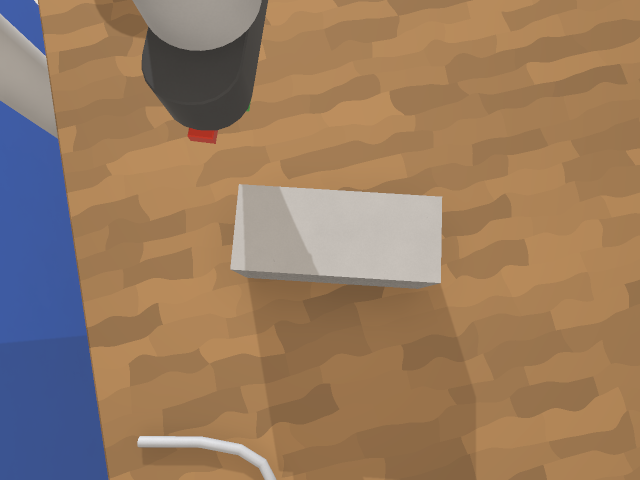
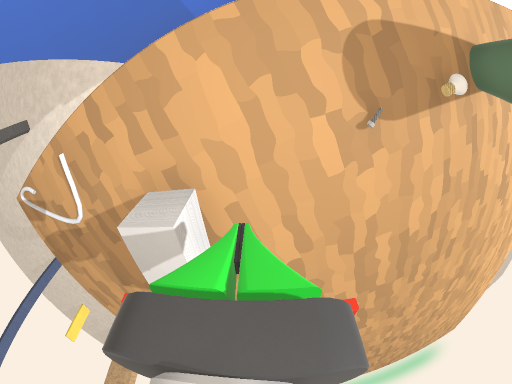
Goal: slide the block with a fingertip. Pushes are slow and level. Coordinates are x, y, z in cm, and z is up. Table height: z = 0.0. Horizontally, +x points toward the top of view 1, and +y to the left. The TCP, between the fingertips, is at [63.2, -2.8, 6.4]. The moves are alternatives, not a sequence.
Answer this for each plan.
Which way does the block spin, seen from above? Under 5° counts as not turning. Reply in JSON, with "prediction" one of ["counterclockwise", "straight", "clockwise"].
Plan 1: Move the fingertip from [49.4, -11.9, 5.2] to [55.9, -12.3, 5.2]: {"prediction": "counterclockwise"}
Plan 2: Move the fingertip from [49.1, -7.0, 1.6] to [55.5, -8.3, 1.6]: {"prediction": "straight"}
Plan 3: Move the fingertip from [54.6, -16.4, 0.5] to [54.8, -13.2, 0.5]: {"prediction": "straight"}
